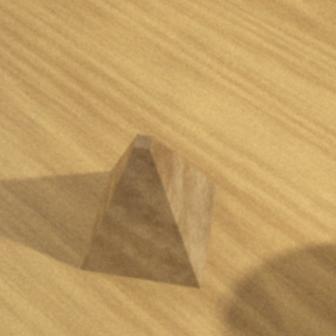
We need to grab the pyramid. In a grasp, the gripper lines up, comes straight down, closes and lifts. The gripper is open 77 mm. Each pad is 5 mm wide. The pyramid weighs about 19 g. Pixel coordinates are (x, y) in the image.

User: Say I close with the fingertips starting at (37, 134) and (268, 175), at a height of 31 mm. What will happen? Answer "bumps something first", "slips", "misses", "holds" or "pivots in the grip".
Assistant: holds
